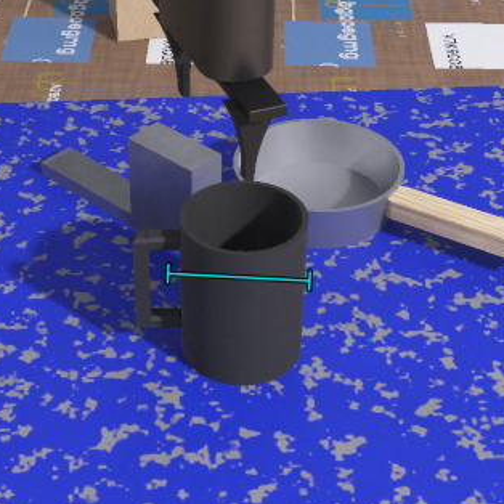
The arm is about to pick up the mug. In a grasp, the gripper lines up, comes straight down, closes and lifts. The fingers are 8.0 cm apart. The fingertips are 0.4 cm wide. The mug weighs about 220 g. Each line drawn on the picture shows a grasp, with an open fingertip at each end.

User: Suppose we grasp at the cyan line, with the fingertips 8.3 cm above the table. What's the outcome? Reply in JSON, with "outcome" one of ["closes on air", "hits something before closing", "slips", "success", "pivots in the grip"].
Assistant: {"outcome": "slips"}
